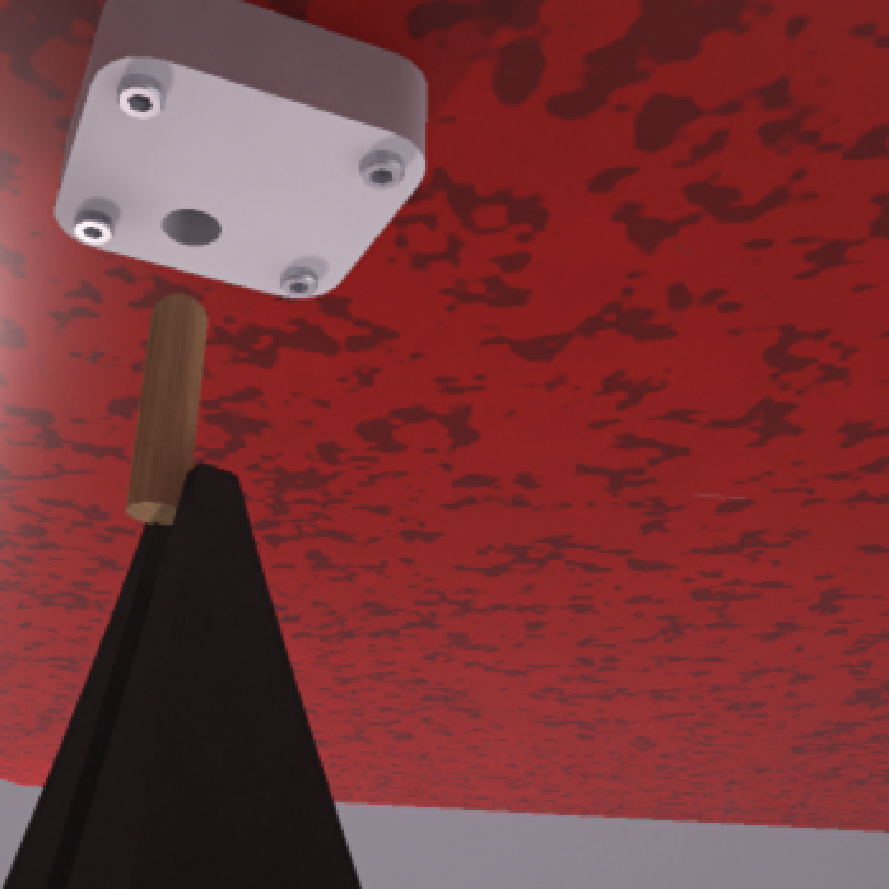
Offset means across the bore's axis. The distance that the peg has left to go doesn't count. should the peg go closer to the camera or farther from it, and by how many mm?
farther from the camera, 1.7 mm
